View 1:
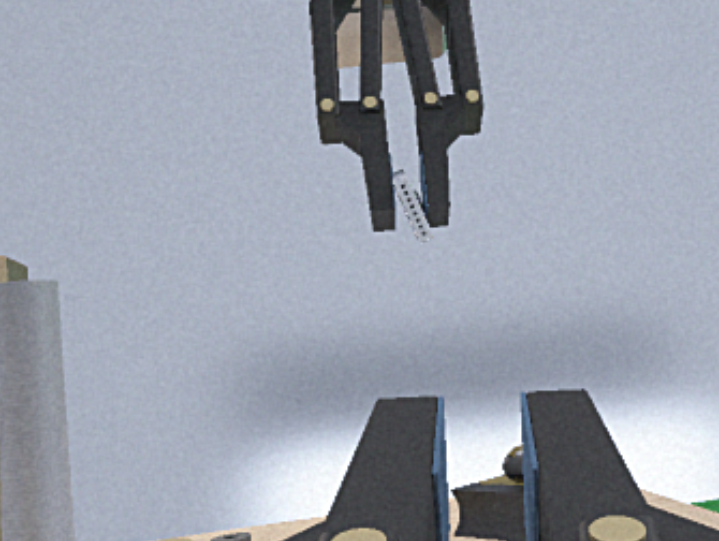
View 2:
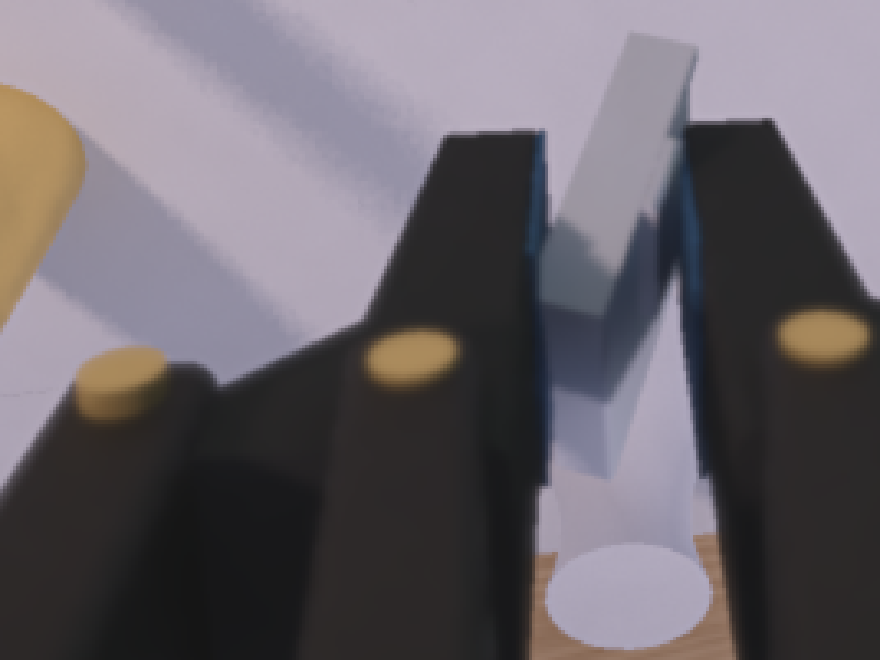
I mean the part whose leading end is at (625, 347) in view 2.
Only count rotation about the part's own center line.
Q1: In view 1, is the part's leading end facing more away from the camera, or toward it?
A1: Toward
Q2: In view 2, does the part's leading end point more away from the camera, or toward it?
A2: Away
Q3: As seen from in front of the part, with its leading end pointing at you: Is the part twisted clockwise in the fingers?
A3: No
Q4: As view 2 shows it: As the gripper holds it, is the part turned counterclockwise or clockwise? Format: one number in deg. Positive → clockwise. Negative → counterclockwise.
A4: 19
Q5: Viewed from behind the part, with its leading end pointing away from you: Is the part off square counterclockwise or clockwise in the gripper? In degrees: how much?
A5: Clockwise, 19°
